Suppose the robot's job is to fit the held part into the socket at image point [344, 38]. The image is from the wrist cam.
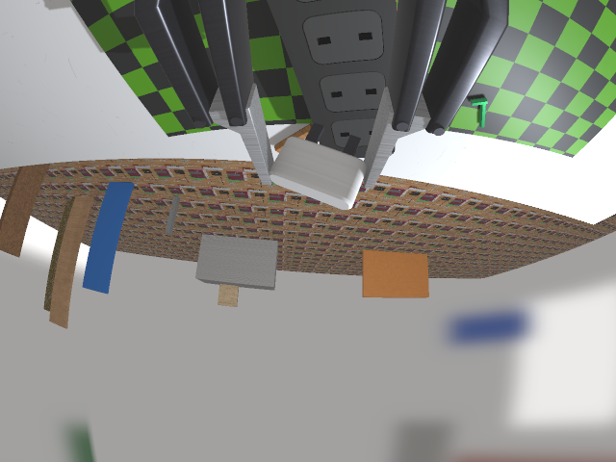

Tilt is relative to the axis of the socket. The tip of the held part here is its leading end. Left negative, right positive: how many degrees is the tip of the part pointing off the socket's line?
21°
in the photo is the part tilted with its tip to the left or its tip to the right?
right
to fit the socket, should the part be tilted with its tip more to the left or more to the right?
left
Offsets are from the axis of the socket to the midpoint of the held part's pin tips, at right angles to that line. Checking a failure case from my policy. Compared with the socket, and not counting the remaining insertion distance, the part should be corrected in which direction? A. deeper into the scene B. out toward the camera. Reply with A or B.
B
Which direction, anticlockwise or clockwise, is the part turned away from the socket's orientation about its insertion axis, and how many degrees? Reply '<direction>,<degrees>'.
clockwise,13
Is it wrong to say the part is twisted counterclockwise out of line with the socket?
Yes
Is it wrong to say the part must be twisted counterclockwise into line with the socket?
No
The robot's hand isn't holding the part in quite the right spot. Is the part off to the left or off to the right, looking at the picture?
It's off to the left.
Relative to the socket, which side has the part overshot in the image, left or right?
Left
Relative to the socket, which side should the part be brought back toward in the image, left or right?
Right
